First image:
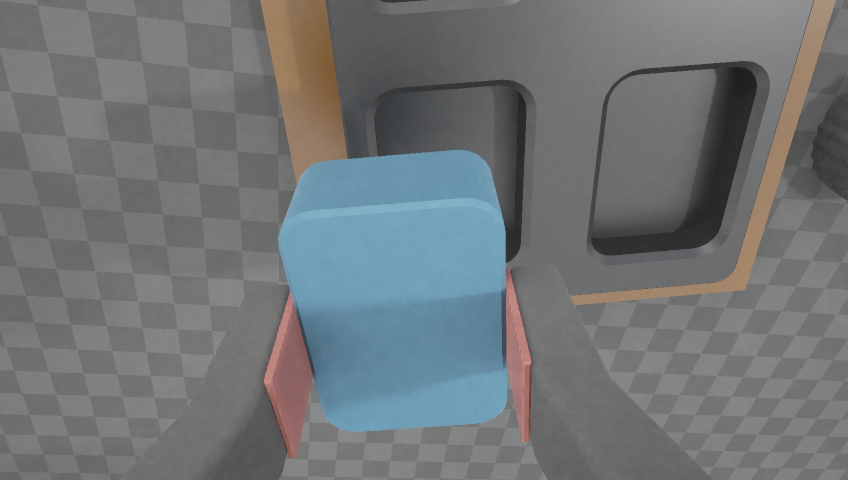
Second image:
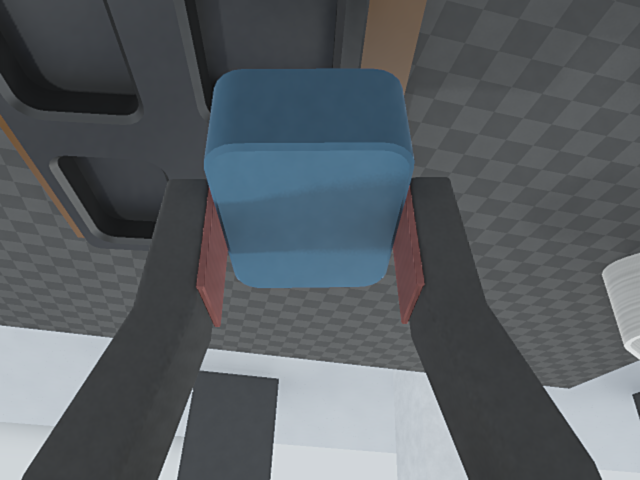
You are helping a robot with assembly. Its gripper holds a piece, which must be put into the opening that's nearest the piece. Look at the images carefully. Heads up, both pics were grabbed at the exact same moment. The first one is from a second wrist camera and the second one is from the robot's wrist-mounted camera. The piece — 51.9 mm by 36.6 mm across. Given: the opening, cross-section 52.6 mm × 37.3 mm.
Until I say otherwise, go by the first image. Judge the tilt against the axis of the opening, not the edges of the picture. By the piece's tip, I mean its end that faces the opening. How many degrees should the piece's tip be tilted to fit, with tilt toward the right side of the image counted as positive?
-3.3°
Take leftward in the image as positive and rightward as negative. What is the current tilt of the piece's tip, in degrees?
-3.3°
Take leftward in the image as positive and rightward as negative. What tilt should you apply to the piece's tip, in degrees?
3.3°
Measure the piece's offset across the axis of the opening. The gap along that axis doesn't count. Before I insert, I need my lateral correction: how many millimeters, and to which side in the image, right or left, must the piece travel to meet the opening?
13.9 mm, right
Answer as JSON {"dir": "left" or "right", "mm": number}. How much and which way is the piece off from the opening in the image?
{"dir": "left", "mm": 13.9}
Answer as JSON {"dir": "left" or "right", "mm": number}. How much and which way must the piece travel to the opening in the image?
{"dir": "right", "mm": 13.9}
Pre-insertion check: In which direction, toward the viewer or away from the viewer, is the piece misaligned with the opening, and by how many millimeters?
Toward the viewer, 2.5 mm
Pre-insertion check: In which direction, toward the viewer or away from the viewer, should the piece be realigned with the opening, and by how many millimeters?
Away from the viewer, 2.5 mm
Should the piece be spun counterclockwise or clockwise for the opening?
Clockwise
